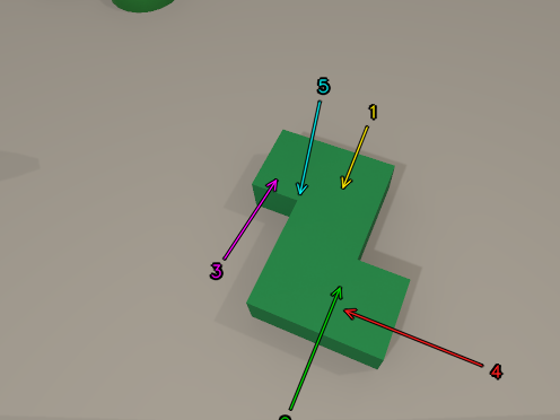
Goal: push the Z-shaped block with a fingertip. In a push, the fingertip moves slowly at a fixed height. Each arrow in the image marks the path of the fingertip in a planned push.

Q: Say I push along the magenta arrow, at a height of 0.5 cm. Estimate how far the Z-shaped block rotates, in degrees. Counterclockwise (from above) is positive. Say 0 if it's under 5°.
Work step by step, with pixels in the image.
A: The push goes from (224, 258) to (275, 180).
In the image, it goes mostly up.
The center of mass is at (325, 238).
The push's line passes left of the center of mass.
Pushing up, left of the center of mass, turns it clockwise.
Answer: -21
